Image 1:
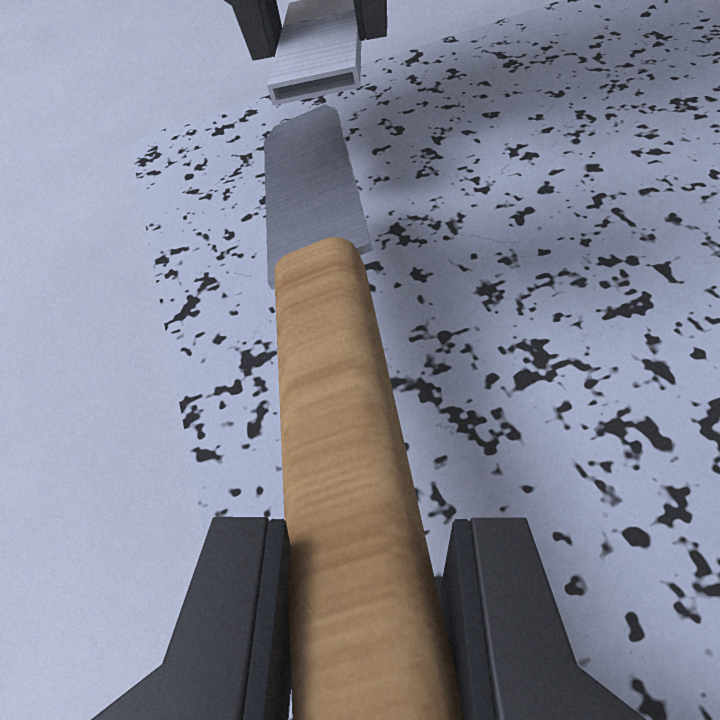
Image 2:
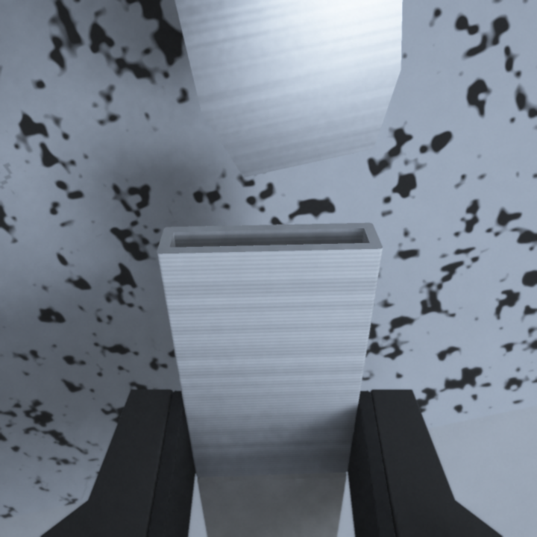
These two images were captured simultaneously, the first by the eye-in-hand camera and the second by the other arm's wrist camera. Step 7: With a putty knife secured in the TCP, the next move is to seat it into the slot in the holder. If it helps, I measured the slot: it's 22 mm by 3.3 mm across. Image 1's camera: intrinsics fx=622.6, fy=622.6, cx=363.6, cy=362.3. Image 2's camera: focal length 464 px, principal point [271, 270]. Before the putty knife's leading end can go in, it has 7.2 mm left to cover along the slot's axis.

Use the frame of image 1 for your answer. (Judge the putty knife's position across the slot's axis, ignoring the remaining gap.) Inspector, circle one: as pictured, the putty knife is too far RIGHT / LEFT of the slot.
Left
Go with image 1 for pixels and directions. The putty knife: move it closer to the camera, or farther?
Closer
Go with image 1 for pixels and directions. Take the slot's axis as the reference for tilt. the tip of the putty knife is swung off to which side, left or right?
left
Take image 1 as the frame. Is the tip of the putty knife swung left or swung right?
It's swung left.
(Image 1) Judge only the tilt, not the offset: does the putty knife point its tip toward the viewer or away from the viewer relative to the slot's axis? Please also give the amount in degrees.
5° away
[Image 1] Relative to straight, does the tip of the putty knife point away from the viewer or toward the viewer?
away
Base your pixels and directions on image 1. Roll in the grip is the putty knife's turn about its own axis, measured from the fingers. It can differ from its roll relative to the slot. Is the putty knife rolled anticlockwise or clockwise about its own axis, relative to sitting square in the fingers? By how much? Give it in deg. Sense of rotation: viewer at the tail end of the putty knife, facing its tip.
20° anticlockwise
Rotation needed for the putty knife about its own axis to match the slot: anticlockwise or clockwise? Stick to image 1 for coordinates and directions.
Clockwise
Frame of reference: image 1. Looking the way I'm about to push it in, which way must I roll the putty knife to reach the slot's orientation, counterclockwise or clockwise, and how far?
Clockwise, 9°.
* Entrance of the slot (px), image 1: [313, 86]
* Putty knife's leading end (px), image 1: [299, 116]
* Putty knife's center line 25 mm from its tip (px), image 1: [305, 159]
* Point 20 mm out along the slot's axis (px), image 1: [308, 121]
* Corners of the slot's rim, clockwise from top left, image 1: [272, 88], [352, 71], [355, 84], [276, 100]
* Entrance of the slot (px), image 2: [269, 237]
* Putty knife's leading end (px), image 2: [308, 161]
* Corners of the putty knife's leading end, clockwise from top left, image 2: [242, 174], [370, 146], [373, 148], [243, 177]
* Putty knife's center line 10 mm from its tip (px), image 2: [298, 67]
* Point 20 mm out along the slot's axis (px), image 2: [267, 42]
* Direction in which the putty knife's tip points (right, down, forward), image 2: [0.15, 0.79, 0.60]
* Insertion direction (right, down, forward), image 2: [0.01, 0.82, 0.58]
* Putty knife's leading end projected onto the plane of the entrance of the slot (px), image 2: [305, 218]
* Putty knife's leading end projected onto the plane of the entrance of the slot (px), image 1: [301, 104]
